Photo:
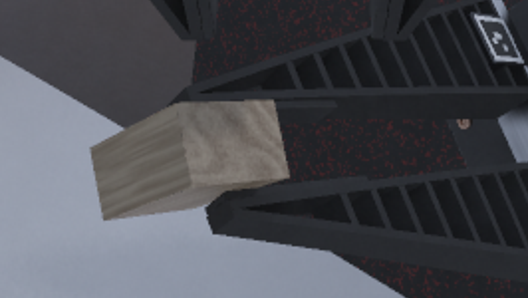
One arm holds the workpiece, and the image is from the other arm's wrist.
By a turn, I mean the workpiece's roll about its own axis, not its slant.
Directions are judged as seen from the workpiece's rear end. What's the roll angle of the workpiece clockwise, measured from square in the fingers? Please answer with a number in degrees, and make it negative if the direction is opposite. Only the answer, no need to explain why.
-14
